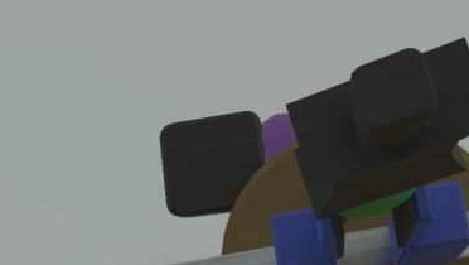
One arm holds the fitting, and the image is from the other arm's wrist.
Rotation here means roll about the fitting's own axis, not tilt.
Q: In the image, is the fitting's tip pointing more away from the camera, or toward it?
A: toward
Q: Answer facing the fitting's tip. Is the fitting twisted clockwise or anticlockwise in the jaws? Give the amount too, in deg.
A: 8° anticlockwise
